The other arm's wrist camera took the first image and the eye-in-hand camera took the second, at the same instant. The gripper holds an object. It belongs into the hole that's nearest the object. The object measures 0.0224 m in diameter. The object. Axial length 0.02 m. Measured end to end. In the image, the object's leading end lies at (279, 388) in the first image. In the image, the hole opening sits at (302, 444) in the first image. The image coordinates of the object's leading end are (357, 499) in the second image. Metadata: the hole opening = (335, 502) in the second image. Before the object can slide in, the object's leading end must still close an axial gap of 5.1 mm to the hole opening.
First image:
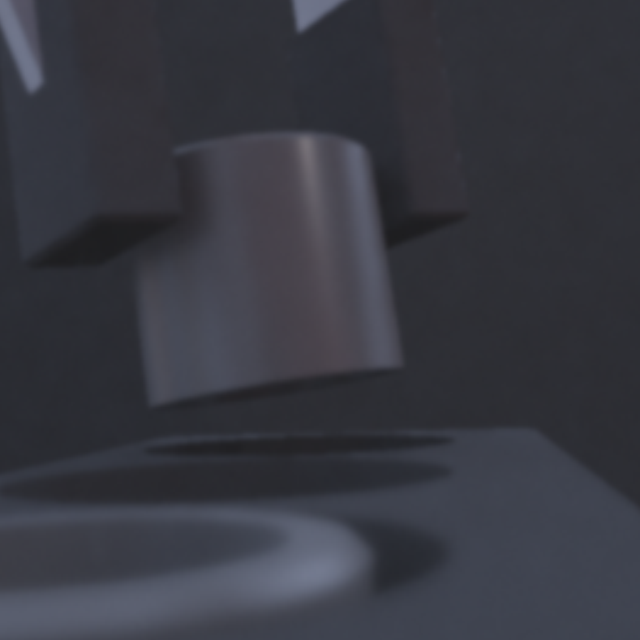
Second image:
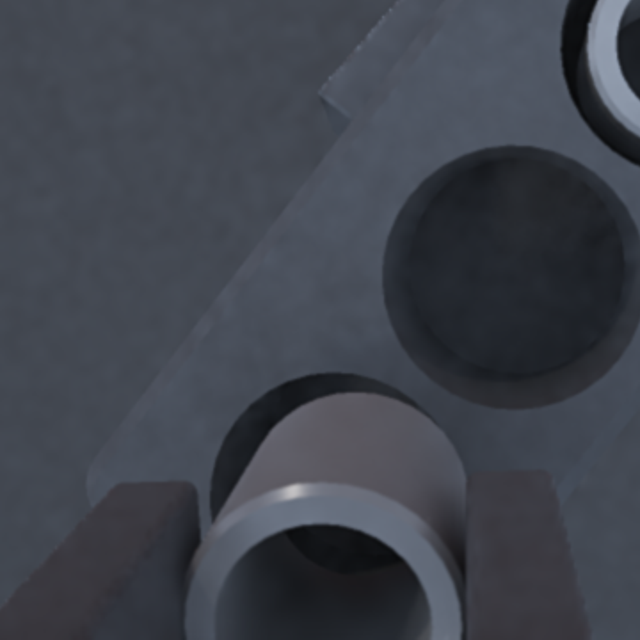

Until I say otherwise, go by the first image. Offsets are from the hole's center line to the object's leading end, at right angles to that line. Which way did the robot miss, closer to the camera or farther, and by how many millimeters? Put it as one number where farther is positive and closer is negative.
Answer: -3.7 mm
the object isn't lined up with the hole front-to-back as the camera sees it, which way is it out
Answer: forward, toward the camera
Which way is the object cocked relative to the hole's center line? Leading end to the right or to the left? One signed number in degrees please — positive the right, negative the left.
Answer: +7.7
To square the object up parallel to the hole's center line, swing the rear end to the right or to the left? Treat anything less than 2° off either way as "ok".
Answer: right
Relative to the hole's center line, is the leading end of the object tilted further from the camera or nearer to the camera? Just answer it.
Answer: nearer
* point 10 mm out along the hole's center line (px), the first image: (300, 335)
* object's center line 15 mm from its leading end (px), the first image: (256, 224)
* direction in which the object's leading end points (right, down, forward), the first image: [0.17, 0.98, -0.14]
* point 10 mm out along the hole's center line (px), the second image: (310, 539)
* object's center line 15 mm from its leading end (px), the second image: (334, 585)
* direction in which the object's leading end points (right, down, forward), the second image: [0.00, -0.12, 0.99]
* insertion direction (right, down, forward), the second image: [0.08, 0.00, 1.00]
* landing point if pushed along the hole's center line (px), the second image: (368, 482)
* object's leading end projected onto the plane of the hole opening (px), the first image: (280, 447)
